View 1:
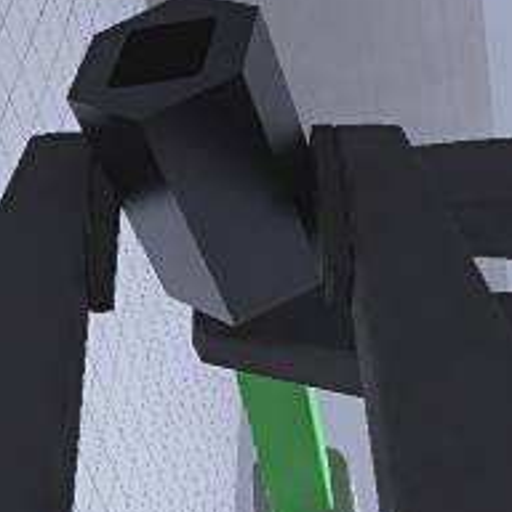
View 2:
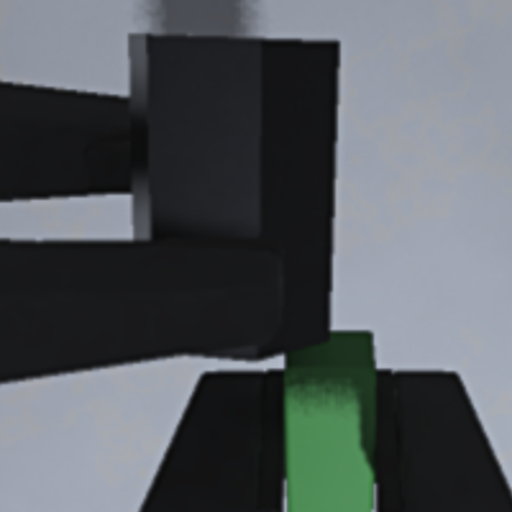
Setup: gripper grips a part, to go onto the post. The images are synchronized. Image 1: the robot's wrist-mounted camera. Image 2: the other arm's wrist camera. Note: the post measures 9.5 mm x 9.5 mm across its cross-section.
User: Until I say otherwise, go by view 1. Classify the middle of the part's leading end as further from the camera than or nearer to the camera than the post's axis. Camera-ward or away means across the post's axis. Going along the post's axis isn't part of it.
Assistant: Nearer
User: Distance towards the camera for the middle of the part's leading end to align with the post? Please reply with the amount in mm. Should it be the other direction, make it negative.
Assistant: -10.4
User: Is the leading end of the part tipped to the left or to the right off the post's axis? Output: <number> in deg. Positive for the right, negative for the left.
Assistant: +8
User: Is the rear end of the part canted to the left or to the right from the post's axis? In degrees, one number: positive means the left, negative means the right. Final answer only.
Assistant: +8
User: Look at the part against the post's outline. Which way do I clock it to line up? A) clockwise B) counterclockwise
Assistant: B
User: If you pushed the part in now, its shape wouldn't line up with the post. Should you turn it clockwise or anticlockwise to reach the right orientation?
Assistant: Turn it anticlockwise.
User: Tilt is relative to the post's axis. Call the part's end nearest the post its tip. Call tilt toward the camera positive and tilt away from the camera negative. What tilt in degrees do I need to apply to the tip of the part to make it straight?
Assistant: -3°
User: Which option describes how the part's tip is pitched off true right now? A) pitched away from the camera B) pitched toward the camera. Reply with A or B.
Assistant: B
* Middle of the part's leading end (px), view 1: (251,256)
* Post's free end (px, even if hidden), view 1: (237,209)
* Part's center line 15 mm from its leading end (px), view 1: (209,160)
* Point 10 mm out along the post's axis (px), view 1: (224,149)
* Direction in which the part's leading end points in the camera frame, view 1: [0.32, 0.74, 0.59]
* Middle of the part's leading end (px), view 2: (230,334)
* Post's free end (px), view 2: (329,348)
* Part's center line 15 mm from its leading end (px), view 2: (231,189)
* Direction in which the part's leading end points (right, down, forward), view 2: [-0.03, 0.95, 0.30]
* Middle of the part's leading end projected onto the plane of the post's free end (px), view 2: (231,354)
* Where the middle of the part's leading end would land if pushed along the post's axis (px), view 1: (254,269)
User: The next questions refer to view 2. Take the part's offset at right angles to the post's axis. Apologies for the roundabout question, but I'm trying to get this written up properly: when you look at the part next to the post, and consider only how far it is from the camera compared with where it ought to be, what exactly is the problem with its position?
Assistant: It's too close to the camera
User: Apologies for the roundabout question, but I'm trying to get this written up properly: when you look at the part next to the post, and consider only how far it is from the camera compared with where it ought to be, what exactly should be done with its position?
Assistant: Move it farther from the camera
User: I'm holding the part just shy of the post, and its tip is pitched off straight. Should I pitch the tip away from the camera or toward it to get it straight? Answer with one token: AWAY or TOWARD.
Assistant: AWAY
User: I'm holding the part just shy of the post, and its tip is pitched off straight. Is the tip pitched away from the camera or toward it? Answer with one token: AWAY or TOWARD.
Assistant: TOWARD
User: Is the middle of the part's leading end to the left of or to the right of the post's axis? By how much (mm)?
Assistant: 10.3 mm left
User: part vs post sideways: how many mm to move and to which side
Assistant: 10.3 mm, right
